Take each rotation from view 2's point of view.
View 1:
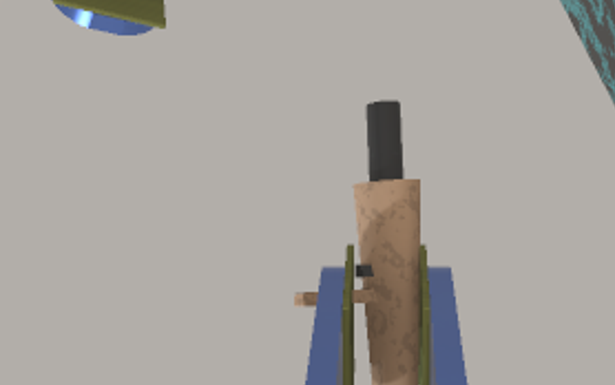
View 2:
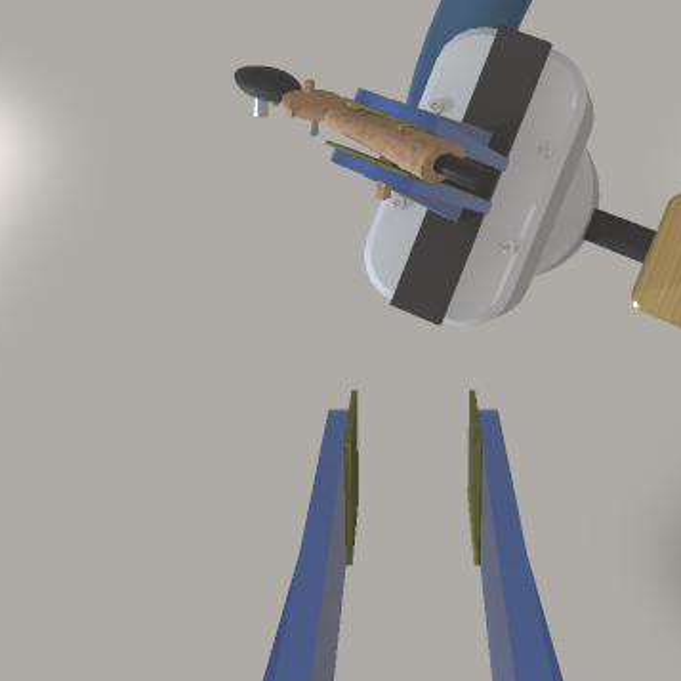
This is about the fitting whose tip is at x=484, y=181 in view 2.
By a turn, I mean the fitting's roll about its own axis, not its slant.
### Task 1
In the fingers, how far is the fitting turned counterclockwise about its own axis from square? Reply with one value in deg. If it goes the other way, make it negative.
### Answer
28
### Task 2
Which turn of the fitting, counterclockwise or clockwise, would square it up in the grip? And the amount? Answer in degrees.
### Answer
clockwise, 28°
